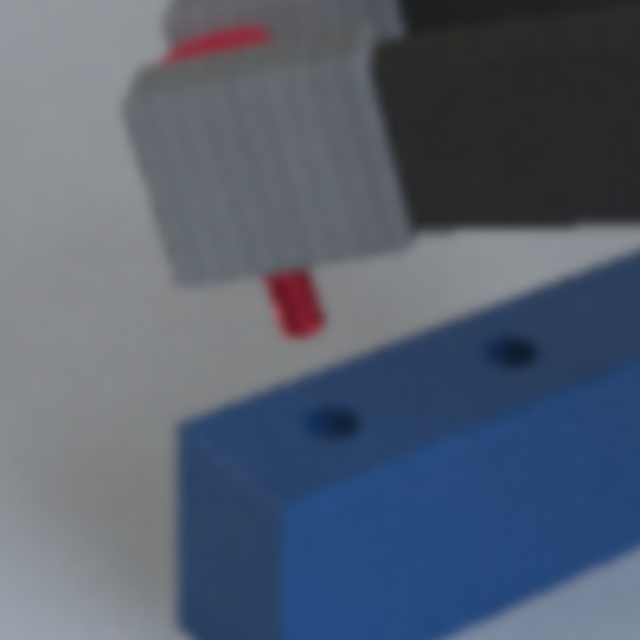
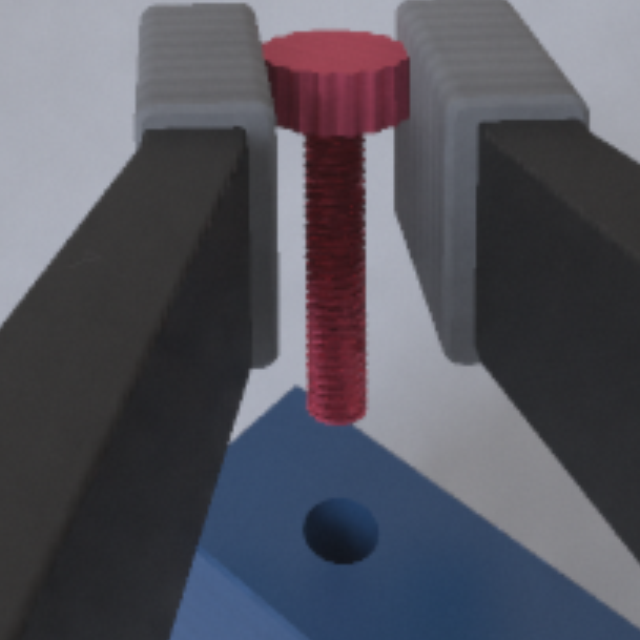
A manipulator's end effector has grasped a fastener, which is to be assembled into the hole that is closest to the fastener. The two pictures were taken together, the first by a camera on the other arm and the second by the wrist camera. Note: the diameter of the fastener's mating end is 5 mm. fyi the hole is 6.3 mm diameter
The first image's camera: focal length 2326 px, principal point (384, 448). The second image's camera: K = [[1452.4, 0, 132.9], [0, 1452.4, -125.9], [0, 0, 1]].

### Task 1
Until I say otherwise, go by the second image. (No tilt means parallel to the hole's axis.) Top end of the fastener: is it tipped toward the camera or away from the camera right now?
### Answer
away

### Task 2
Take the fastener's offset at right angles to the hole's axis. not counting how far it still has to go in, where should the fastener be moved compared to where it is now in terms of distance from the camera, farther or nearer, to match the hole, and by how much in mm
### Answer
nearer, 3.0 mm
